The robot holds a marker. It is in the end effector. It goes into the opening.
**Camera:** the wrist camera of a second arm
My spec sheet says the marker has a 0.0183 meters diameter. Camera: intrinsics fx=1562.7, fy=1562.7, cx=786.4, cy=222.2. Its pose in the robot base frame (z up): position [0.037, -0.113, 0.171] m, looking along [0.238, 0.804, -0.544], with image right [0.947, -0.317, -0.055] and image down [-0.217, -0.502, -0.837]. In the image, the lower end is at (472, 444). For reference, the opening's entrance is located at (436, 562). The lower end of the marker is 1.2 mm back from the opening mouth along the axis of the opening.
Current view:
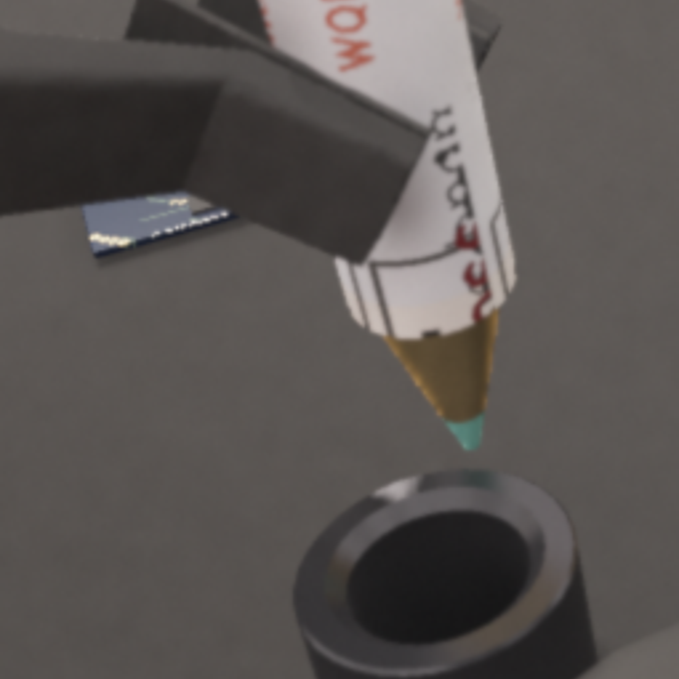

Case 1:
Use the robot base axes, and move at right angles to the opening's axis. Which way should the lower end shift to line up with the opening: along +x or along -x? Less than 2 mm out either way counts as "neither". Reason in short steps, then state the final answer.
Move right ≈ -6.8 mm, along [1.00, 0.00, 0.00]
Move farther from the camera ≈ -16.6 mm, along [0.00, 1.00, 0.00]
x: -6.8 × 1.0 + -16.6 × 0.0 = -6.8 mm
Answer: -x
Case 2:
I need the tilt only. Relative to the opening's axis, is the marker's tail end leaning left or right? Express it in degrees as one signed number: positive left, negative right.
+1
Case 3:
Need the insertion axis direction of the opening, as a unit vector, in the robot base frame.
[0.00, 0.00, -1.00]
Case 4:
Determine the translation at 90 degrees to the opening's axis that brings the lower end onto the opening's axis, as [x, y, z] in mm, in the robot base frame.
[-6.8, -16.6, 0.0]
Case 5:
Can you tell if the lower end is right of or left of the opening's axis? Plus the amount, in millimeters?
right, 6.8 mm
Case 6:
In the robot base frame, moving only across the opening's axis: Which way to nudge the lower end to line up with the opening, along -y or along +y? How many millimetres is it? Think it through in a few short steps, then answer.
Move right ≈ -6.8 mm, along [1.00, 0.00, 0.00]
Move farther from the camera ≈ -16.6 mm, along [0.00, 1.00, 0.00]
y: -6.8 × 0.0 + -16.6 × 1.0 = -16.6 mm
Answer: -y, 16.6 mm
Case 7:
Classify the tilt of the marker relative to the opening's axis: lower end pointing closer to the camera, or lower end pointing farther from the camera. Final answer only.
farther
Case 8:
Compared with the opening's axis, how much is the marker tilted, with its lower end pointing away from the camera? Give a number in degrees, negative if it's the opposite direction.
+3
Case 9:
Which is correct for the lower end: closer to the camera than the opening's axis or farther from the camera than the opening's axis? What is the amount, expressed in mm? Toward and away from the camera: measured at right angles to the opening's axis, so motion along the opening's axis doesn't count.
farther, 16.6 mm
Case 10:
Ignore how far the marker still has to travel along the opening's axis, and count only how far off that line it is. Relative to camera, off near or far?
Far
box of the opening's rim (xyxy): [342, 498, 528, 632]
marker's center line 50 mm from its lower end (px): (382, 85)
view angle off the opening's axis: 47 degrees
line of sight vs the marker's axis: 48 degrees
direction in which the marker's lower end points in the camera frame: [0.06, 0.80, 0.59]
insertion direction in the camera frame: [0.06, 0.84, 0.54]
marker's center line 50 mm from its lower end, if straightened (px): (390, 70)
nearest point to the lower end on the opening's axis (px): (434, 554)
